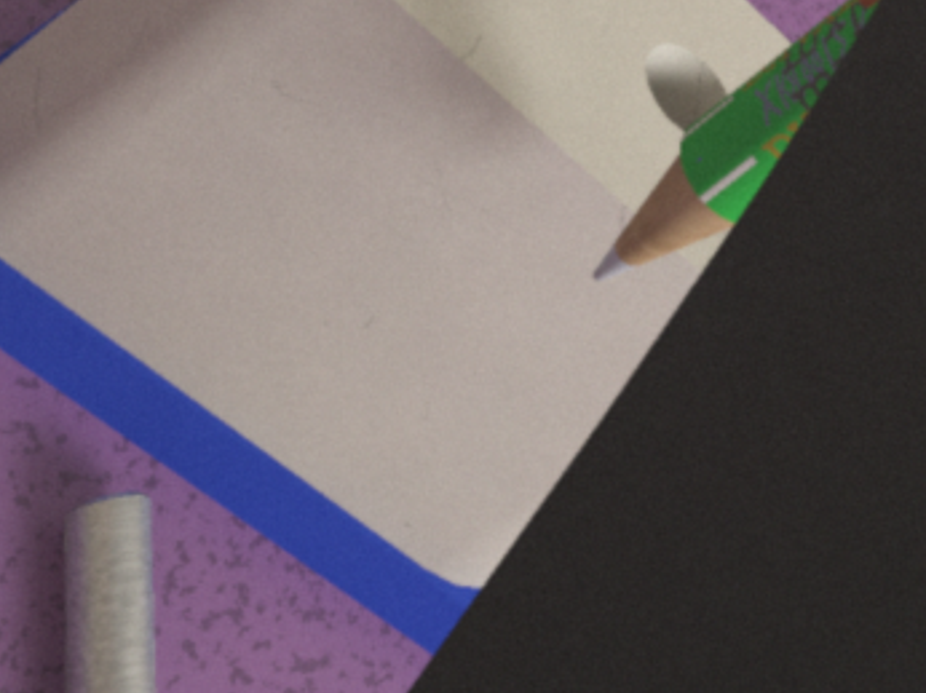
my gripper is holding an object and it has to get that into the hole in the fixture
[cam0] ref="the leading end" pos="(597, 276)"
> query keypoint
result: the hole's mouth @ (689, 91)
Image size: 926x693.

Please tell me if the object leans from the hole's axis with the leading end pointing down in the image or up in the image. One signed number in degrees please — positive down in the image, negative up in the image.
3

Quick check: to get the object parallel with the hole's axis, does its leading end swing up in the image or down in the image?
Up

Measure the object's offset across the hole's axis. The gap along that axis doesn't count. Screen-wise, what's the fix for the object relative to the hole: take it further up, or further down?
Take it further up on the screen.
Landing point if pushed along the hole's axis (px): (596, 277)
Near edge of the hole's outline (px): (661, 110)

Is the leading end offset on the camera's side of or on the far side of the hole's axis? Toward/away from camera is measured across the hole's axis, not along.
Camera's side

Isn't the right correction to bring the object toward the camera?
No
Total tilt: 3 deg
